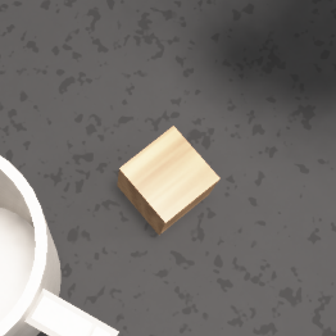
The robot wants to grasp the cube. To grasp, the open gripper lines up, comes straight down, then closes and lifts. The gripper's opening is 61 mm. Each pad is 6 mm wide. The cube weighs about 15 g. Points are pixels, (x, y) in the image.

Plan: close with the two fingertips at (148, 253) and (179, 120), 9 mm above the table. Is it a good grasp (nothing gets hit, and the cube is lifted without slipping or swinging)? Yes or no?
Yes
